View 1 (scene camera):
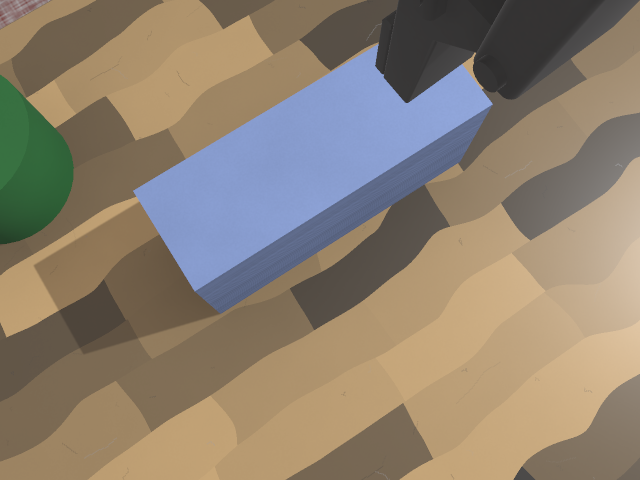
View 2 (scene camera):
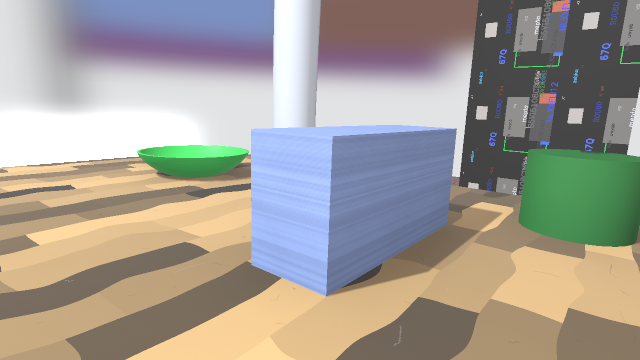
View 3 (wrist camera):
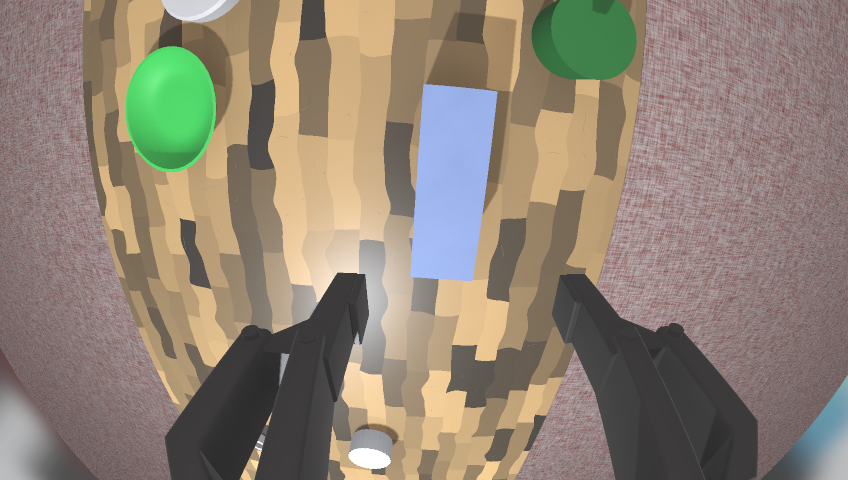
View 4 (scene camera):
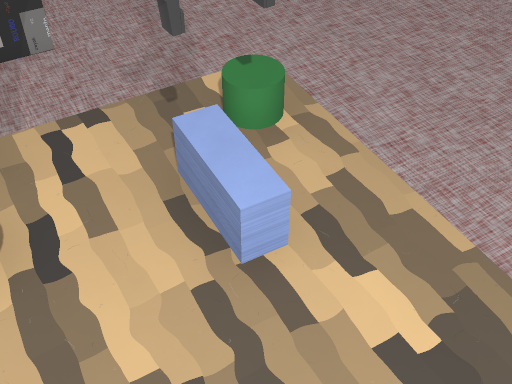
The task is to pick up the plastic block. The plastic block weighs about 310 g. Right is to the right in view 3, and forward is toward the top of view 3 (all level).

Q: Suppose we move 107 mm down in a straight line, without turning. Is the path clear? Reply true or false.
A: true
